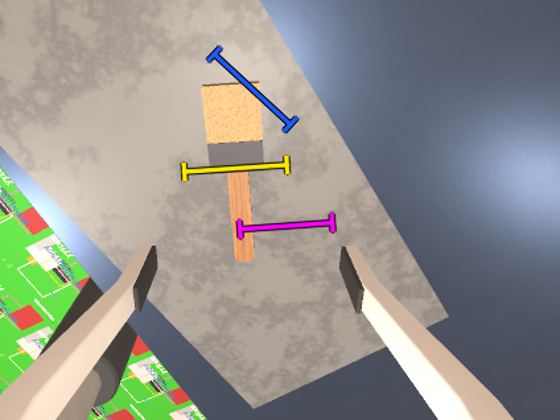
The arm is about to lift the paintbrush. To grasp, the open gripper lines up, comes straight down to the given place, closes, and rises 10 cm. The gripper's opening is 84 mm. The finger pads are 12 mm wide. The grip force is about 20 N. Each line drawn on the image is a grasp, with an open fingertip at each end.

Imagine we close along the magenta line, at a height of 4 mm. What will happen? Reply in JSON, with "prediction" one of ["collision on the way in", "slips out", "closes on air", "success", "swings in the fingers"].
{"prediction": "collision on the way in"}
